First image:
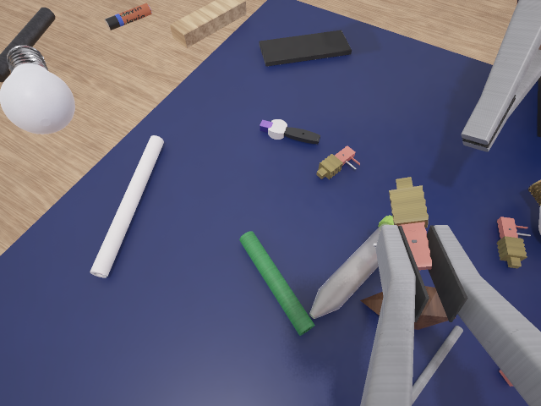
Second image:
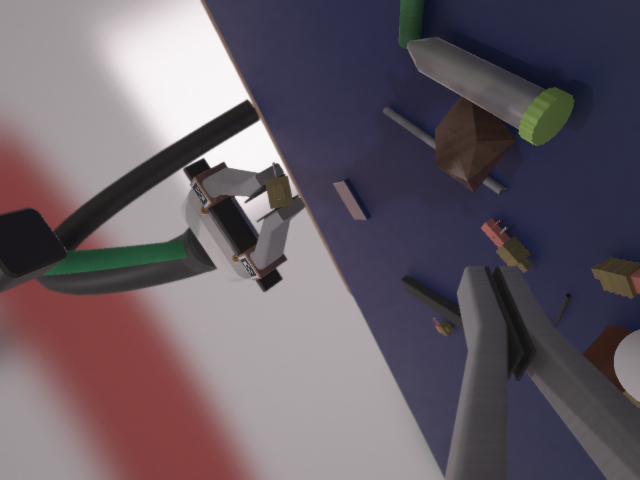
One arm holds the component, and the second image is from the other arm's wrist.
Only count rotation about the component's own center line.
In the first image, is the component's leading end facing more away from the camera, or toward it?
Away

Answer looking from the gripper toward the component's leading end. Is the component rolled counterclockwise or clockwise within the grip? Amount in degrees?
Counterclockwise, 21 degrees

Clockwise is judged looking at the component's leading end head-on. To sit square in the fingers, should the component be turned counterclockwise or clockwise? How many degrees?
Counterclockwise, 21 degrees

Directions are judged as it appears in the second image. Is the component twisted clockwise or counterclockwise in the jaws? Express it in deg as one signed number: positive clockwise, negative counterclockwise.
21

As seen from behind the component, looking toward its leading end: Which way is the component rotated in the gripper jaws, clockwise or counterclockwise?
Counterclockwise
